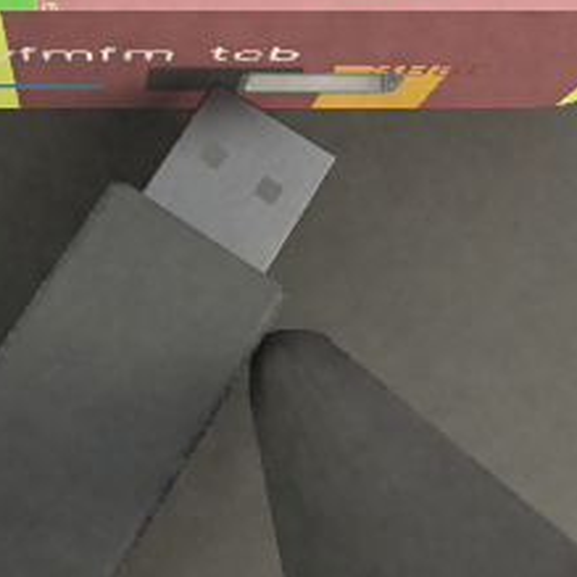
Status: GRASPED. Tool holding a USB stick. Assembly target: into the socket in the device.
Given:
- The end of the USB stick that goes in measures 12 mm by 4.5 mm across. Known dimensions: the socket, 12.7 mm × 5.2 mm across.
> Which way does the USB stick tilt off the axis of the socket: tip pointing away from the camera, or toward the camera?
away

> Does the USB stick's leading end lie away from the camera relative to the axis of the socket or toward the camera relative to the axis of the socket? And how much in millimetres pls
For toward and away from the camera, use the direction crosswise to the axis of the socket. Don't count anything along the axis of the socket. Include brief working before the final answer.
Tip at (273,124), socket at (320,82)
Gap along the axis ≈ 4.5 mm
Pushed straight in, it lands at (270,73)
Its miss has a component of 11.7 px toward the camera
Scale that way ≈ 3.14 px/mm
Offset = 11.7 / 3.14 = 3.7 mm
=> toward, 3.7 mm

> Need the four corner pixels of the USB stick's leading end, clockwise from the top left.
(215,78), (339,156), (329,168), (210,93)

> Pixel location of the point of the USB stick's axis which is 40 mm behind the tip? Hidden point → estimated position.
(2,547)

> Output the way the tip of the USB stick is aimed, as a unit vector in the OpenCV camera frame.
[0.56, -0.78, 0.29]
